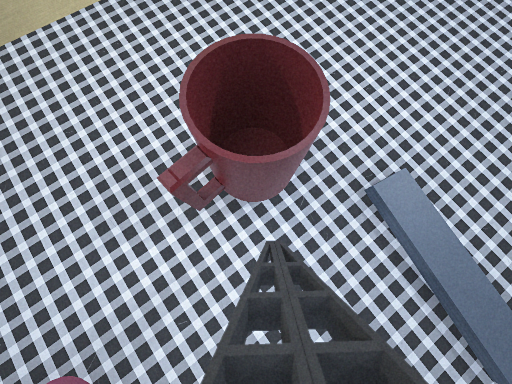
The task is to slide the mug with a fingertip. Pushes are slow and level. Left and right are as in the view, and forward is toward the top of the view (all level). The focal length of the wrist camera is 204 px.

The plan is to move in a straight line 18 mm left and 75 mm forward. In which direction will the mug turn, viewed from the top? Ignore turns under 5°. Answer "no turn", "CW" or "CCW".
no turn

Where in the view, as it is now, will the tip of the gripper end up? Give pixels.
[244, 128]

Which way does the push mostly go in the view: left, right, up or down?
up

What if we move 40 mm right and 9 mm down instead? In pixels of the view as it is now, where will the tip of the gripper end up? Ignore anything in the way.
[336, 243]

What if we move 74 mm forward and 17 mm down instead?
[269, 141]
